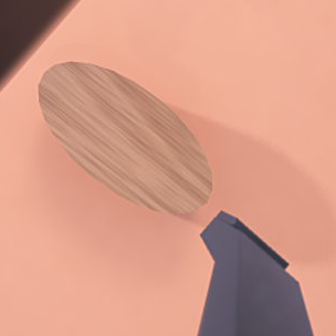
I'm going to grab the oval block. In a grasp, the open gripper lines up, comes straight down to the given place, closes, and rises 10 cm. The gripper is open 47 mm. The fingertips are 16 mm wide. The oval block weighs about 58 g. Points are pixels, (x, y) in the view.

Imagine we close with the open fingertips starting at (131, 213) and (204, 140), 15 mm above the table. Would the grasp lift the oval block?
Yes.
